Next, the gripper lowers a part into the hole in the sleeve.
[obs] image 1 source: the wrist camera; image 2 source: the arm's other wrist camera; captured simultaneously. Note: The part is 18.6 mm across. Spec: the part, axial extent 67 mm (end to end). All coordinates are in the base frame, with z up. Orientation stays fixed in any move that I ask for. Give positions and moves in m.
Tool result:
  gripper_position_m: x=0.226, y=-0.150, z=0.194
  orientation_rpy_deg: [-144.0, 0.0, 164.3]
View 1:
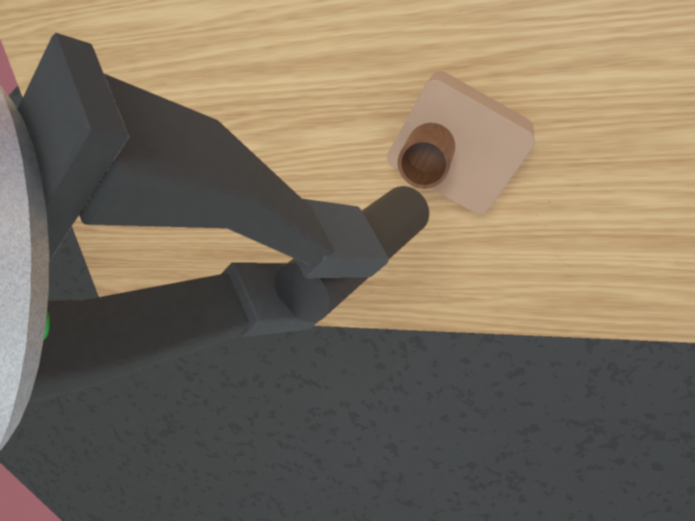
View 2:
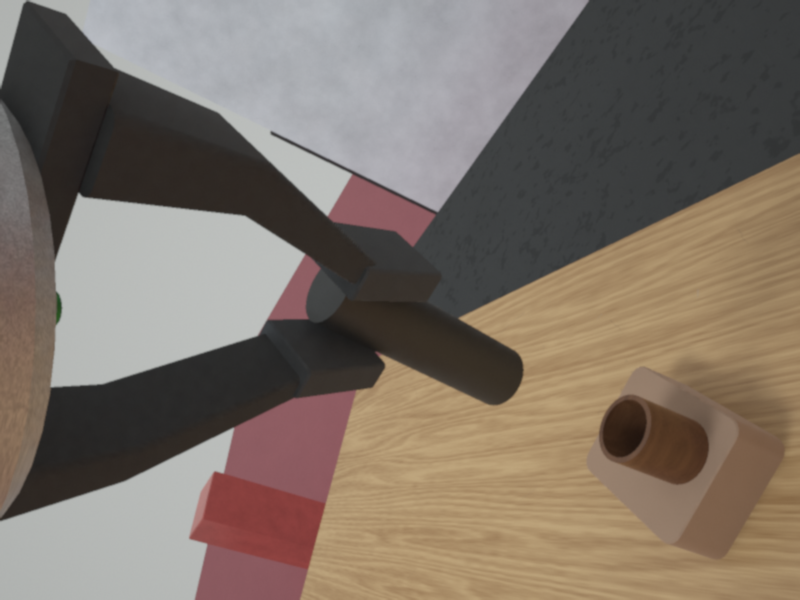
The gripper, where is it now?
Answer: x=0.226, y=-0.150, z=0.194

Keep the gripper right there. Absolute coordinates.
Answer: x=0.226, y=-0.150, z=0.194
